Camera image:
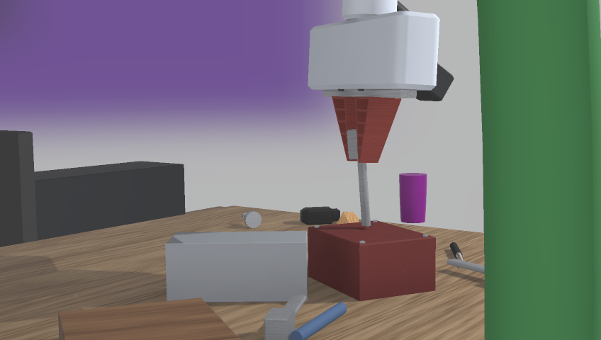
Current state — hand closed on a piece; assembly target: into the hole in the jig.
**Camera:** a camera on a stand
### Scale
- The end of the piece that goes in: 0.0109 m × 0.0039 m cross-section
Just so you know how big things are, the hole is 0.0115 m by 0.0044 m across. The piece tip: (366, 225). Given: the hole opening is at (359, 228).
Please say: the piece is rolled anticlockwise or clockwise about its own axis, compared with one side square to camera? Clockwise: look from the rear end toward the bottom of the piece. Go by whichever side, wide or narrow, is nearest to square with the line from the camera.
anticlockwise
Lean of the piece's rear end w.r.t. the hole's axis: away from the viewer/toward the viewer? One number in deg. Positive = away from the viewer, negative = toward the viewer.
3.6
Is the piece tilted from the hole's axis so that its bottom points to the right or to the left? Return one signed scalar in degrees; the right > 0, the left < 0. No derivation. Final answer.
3.8
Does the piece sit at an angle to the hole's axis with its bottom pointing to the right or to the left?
right
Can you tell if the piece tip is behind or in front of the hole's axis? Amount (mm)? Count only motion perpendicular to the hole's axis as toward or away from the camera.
Unclear from this view: probably between 7 mm in front and 12 mm behind. I'd look again from closer, or from another side.
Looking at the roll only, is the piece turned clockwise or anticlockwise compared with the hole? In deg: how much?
Unclear from this view: somewhere between 11.0° clockwise and 24.0° anticlockwise. A closer look or another angle would help.
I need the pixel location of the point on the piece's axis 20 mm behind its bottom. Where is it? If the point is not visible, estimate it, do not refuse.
(364, 201)
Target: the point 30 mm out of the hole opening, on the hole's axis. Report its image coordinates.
(359, 192)
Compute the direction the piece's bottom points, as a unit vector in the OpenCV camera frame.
[0.07, 1.00, 0.03]
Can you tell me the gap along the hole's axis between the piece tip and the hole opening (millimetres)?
2
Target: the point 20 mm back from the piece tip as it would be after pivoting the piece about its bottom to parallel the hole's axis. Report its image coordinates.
(366, 201)
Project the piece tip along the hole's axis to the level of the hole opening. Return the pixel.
(366, 227)
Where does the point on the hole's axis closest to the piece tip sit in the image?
(359, 226)
